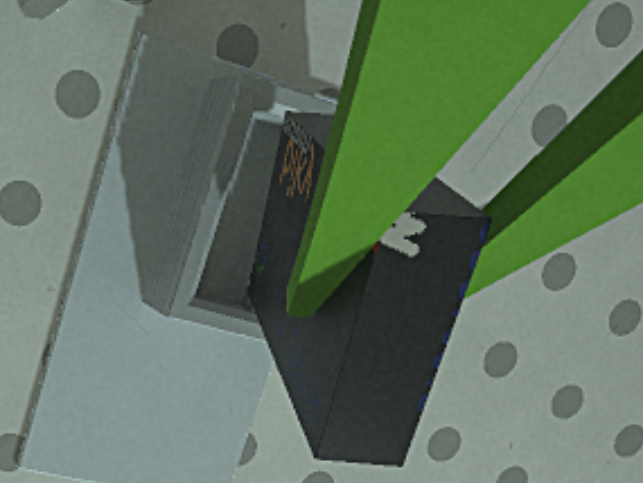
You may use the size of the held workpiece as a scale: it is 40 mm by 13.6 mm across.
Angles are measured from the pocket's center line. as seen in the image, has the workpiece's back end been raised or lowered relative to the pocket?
it's been lowered.
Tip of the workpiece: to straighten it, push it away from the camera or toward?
Toward
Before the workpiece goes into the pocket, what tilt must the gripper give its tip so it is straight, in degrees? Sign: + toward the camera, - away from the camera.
+11°
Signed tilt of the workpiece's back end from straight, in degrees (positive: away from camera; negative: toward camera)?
-11°
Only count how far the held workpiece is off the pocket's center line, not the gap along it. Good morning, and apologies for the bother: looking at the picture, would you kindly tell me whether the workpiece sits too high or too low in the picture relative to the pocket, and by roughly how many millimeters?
Too high, by 3 mm
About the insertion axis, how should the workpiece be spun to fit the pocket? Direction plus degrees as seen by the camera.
CW 13°
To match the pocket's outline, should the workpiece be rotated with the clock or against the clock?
with
